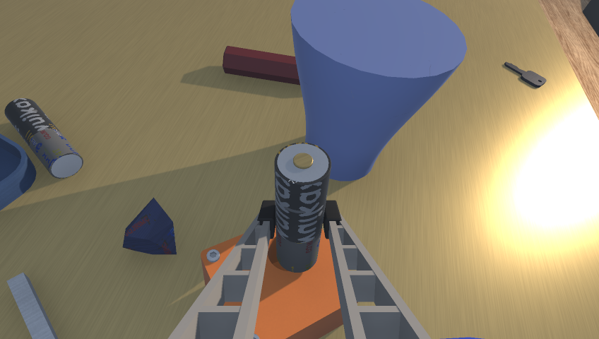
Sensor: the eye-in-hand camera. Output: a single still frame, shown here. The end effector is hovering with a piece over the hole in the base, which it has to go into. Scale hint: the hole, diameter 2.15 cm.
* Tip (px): (297, 253)
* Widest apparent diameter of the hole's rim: 42 px
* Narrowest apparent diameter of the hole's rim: 37 px
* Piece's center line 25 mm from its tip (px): (298, 227)
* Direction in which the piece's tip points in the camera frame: [-0.04, 0.65, 0.76]
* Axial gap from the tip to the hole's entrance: 0.24 cm
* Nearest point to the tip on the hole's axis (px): (288, 249)
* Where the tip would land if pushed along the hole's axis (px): (296, 255)
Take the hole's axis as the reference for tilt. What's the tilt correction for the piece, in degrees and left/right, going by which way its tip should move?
5° left
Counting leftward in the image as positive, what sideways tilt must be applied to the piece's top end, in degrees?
-5°
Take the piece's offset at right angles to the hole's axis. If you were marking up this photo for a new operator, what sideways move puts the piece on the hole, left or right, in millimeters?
Left, 4.7 mm
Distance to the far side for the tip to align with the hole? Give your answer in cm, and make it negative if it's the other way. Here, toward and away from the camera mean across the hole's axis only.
0.12
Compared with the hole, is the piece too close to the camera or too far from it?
Too close
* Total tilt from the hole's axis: 5°
